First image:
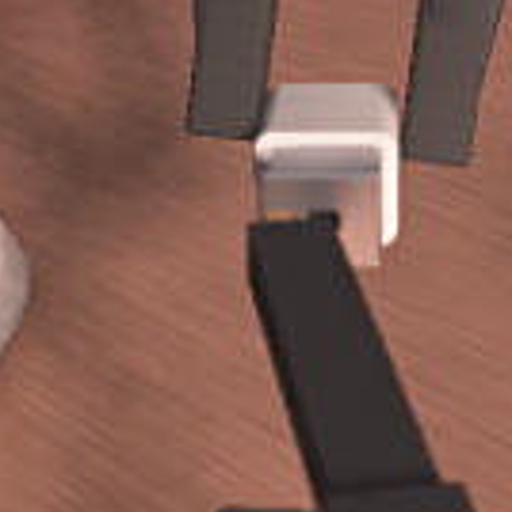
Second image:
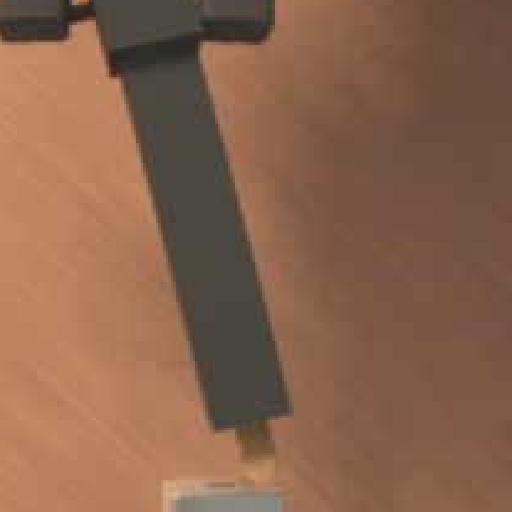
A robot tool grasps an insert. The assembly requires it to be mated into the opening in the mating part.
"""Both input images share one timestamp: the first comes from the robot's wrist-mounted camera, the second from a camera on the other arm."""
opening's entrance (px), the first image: (322, 221)
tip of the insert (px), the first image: (276, 214)
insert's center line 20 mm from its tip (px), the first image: (312, 314)
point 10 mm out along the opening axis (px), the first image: (317, 264)
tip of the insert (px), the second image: (265, 482)
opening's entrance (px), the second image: (221, 485)
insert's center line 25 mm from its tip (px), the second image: (211, 269)
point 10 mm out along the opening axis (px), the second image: (222, 397)
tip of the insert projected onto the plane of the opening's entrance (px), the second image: (265, 486)
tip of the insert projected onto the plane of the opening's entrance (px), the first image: (276, 212)

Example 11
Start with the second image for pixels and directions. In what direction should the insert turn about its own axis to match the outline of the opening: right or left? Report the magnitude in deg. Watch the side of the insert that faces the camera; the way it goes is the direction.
Unclear from this view: probably between 11° left and 18° right. A closer look or another angle would help.

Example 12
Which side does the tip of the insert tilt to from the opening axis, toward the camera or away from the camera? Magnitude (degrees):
1° toward

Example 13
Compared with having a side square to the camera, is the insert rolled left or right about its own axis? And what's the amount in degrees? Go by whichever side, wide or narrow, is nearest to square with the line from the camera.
Unclear from this view: somewhere between 8° left and 27° right. A closer look or another angle would help.

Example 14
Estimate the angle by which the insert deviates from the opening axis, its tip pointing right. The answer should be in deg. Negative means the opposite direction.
+15

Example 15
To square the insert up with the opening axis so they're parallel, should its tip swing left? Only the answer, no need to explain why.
yes
